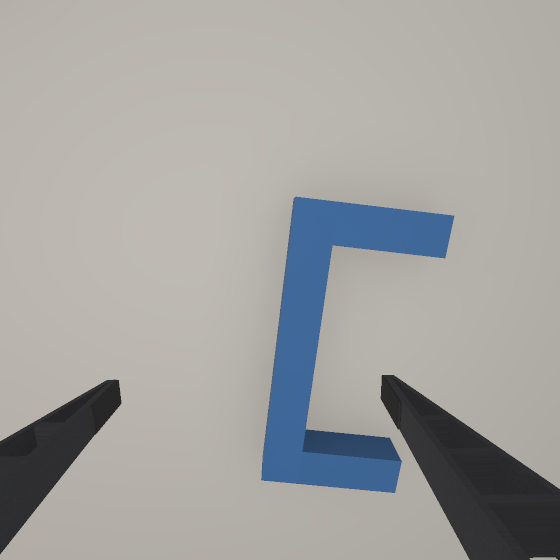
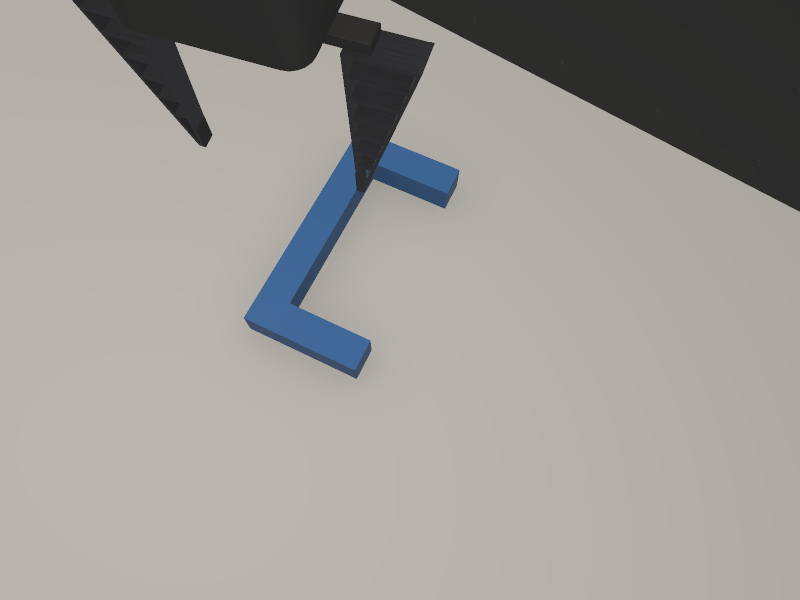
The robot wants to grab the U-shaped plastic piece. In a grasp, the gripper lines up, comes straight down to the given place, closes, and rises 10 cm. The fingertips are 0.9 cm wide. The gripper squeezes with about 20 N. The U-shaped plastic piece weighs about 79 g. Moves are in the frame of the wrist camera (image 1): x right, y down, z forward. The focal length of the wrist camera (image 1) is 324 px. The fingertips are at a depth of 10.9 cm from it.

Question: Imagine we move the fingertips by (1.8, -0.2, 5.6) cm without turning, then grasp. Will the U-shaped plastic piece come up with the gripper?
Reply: Yes

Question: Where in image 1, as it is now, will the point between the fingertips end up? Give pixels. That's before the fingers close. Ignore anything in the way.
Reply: (295, 348)

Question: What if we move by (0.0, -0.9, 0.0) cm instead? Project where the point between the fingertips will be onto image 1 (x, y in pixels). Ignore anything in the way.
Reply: (250, 363)

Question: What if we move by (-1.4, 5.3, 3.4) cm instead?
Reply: (225, 483)

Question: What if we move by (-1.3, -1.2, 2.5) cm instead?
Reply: (224, 340)
